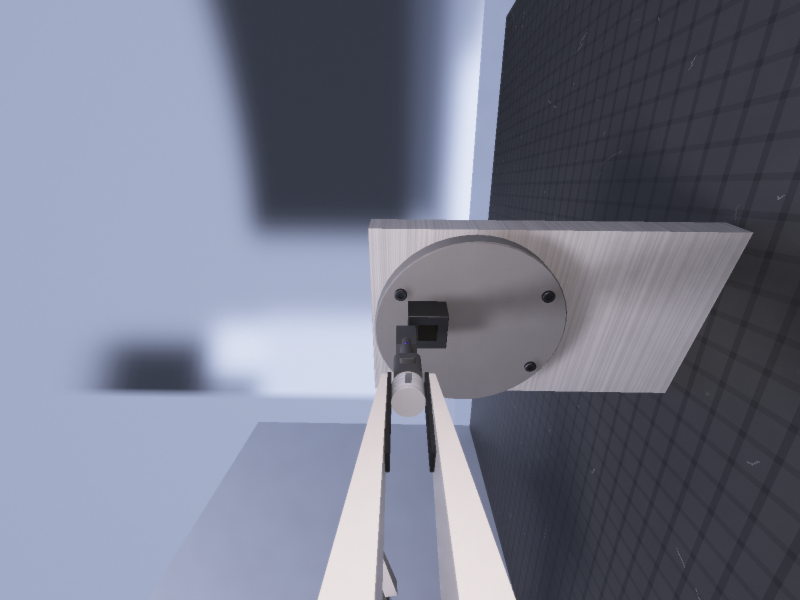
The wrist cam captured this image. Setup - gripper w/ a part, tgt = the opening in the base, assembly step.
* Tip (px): [405, 333]
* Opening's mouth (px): [427, 333]
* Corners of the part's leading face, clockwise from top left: [396, 325], [415, 325], [414, 341], [396, 341]
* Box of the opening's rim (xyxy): [417, 324, 438, 341]
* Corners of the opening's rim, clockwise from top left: [418, 324], [438, 325], [437, 341], [417, 341]
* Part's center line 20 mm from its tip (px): [406, 357]
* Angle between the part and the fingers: 9°
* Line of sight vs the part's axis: 30°
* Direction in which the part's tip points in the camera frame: [0.00, -0.41, 0.91]
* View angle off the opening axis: 36°
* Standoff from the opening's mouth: 3.6 mm
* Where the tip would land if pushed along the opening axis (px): [405, 329]
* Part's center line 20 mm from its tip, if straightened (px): [405, 360]

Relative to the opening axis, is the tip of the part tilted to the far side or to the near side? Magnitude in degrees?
Far side, 6°

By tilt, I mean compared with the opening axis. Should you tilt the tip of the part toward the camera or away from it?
toward

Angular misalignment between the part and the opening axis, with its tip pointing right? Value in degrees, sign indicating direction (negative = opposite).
-1

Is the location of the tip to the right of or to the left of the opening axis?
Left

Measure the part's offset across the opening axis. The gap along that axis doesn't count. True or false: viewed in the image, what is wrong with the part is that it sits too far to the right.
False

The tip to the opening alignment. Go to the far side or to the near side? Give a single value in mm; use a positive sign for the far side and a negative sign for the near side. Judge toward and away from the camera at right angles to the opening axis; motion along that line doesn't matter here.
2.9
